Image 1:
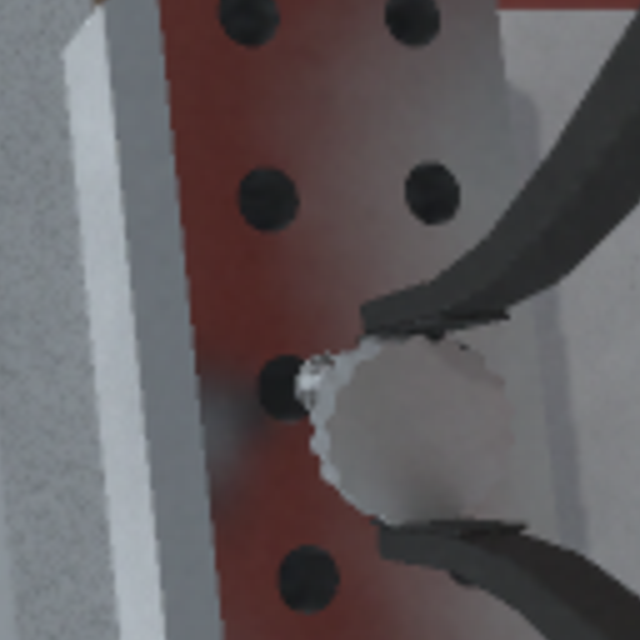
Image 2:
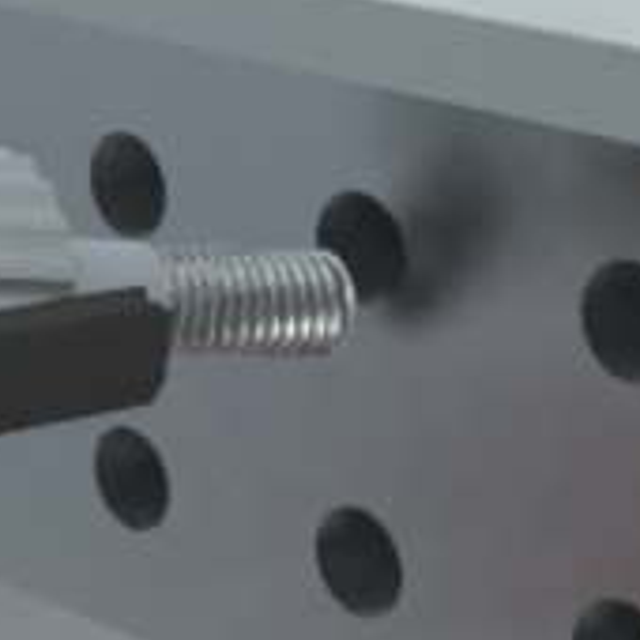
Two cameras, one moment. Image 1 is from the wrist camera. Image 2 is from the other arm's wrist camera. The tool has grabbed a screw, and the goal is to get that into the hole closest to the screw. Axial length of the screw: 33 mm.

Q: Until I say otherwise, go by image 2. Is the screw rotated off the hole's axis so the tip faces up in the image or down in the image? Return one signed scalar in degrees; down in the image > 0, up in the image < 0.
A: 15.8
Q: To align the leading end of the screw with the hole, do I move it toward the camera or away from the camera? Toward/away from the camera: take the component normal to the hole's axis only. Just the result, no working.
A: Toward
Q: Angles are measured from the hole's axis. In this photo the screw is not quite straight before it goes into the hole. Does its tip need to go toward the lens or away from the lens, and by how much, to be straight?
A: Away from the lens, 5.5°
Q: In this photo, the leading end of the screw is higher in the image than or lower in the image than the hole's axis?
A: Lower
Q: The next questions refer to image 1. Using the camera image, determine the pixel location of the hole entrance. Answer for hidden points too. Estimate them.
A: x=288, y=388
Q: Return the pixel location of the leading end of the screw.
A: x=326, y=383
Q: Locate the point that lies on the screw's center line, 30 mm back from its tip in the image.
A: x=409, y=427
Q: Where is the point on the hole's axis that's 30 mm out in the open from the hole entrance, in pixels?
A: x=414, y=368
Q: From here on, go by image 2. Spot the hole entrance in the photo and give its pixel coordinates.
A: x=360, y=249
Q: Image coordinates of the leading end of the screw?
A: x=323, y=305
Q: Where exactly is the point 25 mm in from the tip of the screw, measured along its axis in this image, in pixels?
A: x=26, y=294
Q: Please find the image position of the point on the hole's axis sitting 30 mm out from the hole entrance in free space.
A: x=52, y=343
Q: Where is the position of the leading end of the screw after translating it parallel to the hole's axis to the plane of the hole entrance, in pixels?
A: x=359, y=294
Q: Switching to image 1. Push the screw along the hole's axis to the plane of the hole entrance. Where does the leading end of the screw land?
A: x=312, y=386
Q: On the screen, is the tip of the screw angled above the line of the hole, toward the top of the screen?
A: Yes
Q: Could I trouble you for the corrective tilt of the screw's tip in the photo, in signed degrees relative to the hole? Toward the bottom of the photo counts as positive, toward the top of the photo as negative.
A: +10.6°
